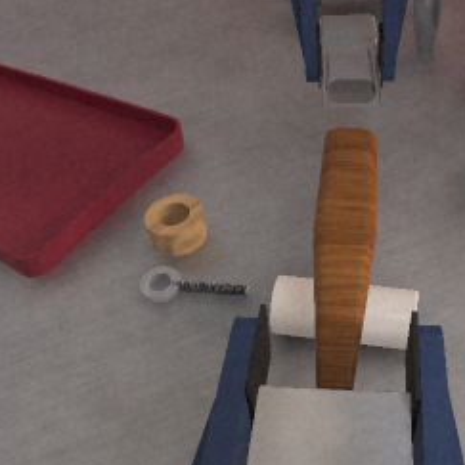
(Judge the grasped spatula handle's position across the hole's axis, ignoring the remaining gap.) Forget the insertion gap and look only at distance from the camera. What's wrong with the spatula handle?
Too close to the camera.
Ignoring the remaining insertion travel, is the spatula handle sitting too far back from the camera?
No.
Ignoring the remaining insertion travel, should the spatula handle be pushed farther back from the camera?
Yes.
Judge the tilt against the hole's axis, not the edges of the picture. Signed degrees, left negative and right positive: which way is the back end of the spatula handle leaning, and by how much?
-3°
